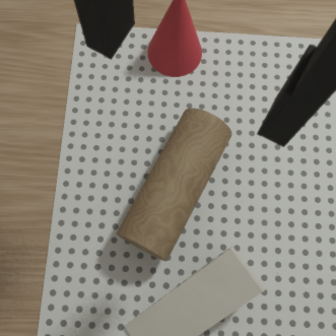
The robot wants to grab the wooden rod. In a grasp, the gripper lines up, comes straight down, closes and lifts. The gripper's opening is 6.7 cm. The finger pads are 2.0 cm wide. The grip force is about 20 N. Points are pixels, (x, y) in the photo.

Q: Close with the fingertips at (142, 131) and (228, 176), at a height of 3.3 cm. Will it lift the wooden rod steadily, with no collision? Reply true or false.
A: false
